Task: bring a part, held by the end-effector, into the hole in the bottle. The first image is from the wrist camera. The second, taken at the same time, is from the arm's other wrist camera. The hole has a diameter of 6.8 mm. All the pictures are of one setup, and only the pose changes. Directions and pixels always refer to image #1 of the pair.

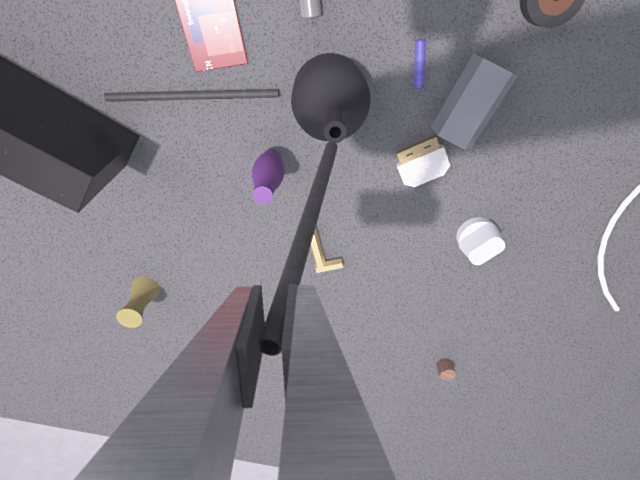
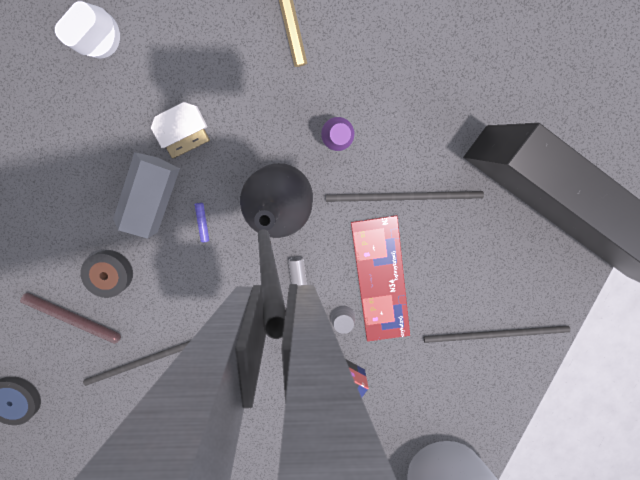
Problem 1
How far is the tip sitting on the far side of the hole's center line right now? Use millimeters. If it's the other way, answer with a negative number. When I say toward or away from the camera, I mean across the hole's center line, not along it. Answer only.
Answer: -2.2

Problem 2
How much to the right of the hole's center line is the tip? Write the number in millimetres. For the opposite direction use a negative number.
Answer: -2.8

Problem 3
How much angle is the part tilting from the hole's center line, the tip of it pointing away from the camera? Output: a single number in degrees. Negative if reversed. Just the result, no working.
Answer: -2

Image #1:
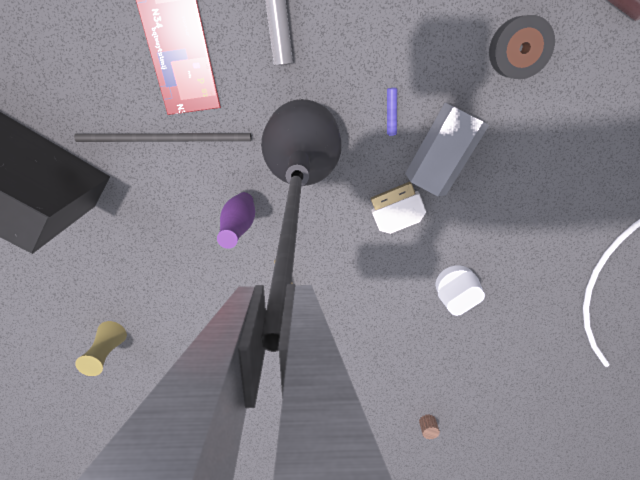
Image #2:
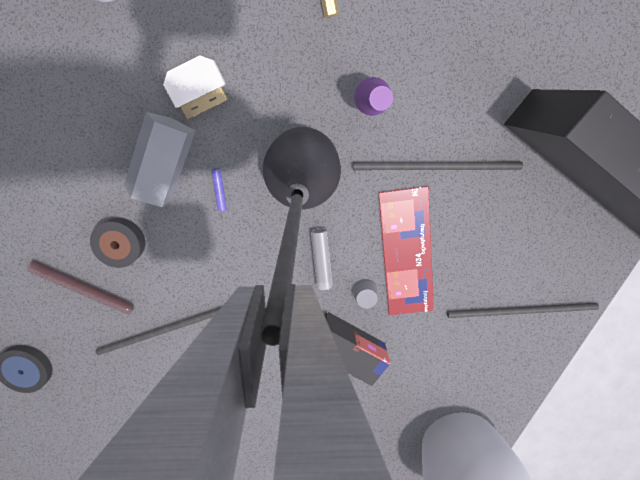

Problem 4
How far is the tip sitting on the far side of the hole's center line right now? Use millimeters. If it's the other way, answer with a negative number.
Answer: -0.1

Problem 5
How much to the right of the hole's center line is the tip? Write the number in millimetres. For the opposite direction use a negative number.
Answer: -0.3

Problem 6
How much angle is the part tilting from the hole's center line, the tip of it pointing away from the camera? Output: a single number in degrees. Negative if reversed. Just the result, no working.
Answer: 0

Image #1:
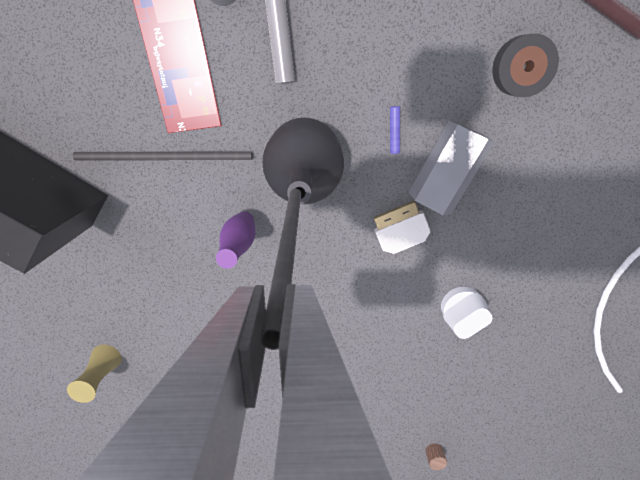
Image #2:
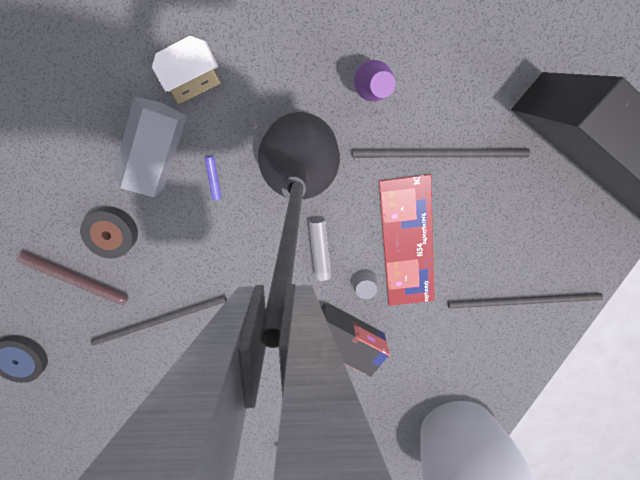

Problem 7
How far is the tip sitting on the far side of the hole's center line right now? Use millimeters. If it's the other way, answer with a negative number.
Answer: 1.0

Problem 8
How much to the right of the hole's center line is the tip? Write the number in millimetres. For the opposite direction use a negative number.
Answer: -1.9

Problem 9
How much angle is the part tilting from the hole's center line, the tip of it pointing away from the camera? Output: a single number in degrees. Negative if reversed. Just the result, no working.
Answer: 0
